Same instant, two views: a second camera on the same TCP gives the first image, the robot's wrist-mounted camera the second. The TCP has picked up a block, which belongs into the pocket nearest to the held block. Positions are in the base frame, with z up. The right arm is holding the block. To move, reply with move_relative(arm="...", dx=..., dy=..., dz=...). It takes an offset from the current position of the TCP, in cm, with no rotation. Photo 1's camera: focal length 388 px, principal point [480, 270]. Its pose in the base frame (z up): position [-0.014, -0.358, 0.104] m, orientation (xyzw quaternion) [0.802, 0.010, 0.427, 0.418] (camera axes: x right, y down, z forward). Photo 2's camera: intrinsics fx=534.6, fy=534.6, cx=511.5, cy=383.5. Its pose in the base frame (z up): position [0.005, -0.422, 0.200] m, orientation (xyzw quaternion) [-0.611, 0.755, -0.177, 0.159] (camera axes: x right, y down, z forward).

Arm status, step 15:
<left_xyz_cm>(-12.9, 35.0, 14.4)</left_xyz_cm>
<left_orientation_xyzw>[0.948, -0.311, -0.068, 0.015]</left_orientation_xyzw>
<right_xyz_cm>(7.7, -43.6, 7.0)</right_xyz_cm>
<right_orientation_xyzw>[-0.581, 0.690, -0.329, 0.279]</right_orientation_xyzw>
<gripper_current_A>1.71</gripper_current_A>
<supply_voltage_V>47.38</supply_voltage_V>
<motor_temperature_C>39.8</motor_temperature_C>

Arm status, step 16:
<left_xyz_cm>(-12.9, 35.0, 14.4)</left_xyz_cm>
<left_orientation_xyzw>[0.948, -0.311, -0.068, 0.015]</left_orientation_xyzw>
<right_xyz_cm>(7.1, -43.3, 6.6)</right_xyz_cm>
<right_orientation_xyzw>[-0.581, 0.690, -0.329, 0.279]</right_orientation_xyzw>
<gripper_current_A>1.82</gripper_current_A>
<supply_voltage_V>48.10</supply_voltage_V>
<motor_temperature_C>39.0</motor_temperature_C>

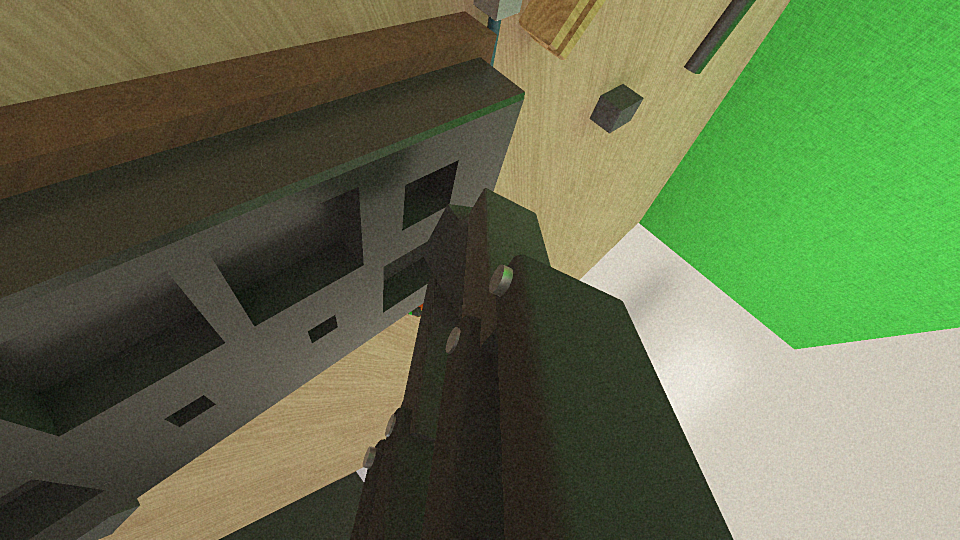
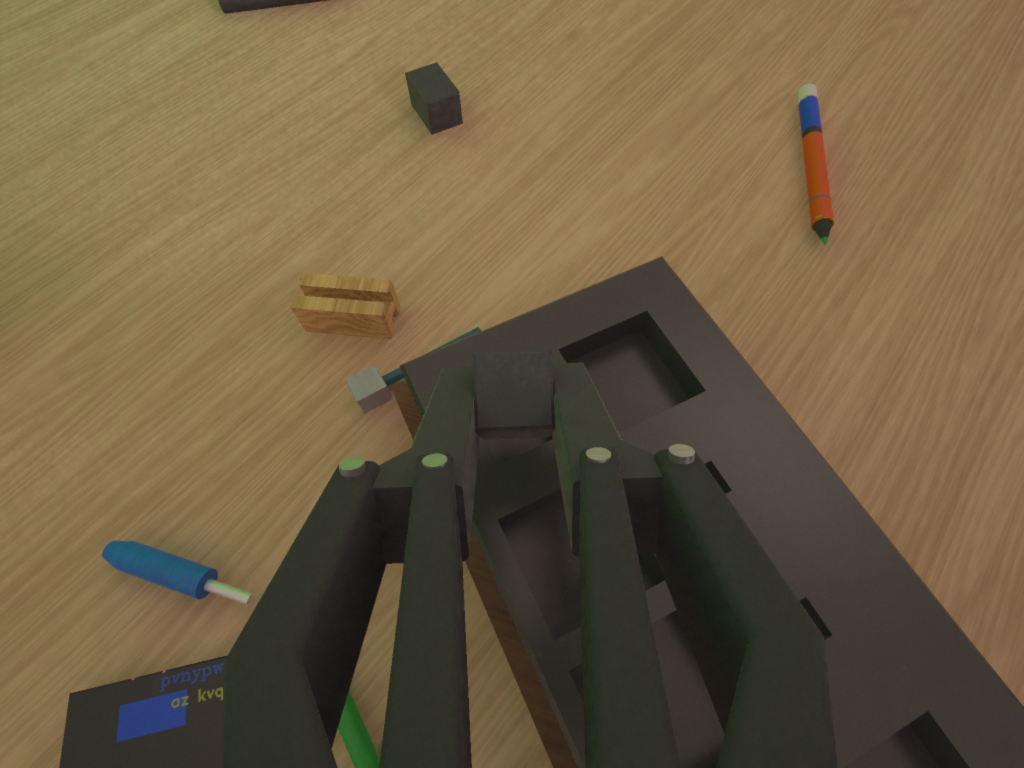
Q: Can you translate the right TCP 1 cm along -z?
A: move_relative(arm="right", dx=0.0, dy=0.0, dz=-1.0)
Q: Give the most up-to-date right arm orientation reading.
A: [-0.581, 0.690, -0.329, 0.279]
